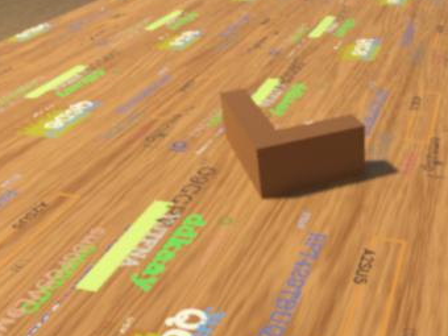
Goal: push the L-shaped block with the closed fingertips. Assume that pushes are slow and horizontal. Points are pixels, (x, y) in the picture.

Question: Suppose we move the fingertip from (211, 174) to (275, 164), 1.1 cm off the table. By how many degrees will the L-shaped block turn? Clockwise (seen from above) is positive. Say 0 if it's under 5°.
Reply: -30
